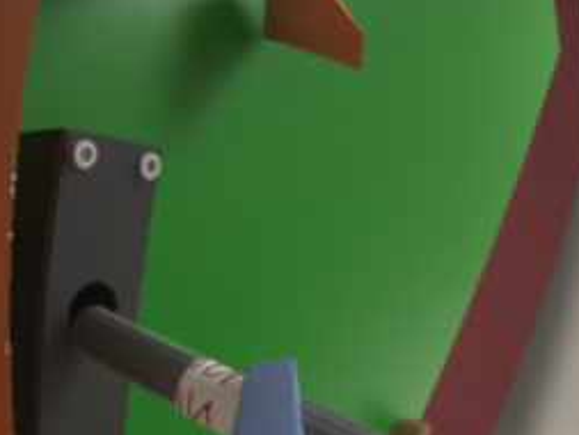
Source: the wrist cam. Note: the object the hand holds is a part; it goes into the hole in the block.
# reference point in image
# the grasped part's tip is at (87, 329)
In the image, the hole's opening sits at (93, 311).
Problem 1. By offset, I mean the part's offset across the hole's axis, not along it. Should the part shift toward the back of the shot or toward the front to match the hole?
Toward the back

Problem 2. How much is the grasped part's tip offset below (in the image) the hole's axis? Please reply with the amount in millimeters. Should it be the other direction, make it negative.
4.4

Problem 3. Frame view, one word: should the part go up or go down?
up

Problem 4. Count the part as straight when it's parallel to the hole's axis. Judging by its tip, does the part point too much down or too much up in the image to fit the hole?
up

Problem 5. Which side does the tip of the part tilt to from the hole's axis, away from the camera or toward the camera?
Toward

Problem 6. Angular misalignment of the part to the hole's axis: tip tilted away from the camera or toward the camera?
Toward

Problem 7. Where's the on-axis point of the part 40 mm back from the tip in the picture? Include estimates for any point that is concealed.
(210, 394)

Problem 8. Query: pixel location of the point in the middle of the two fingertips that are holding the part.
(279, 409)

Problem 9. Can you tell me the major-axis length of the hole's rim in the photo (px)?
61 px

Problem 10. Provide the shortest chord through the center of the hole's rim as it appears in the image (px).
47 px

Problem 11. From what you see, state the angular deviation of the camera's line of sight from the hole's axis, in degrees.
37°

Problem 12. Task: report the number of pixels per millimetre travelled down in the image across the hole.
4.1

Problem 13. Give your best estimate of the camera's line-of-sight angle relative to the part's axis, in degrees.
42°

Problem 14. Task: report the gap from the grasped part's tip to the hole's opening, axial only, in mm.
2.5 mm

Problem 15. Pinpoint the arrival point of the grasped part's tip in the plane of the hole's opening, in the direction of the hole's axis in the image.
(81, 326)

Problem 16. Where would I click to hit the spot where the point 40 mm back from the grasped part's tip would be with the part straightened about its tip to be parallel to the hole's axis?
(206, 378)
